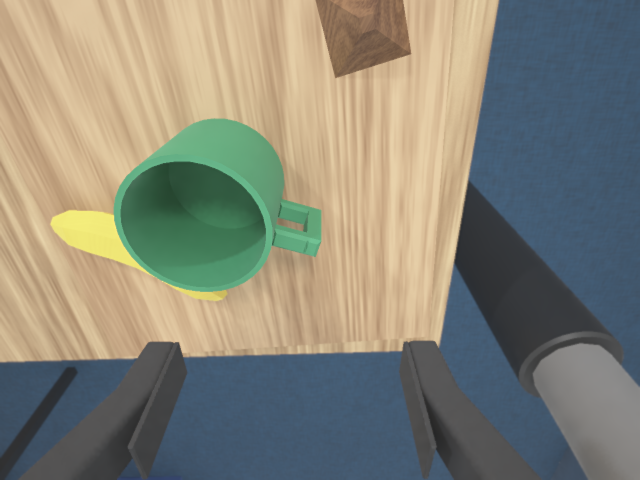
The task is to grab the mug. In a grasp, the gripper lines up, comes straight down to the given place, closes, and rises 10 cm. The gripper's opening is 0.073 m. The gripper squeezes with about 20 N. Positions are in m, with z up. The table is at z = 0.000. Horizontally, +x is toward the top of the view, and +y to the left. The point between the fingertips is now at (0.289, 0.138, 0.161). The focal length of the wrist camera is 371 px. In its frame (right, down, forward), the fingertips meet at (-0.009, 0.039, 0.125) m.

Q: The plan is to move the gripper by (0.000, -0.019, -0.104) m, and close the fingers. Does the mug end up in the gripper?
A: No.

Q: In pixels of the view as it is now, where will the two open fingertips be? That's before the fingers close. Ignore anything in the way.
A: (273, 215) and (400, 215)

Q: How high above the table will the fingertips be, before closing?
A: 0.056 m

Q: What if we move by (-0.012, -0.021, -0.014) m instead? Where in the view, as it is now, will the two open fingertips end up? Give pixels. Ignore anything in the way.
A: (256, 349) and (445, 349)
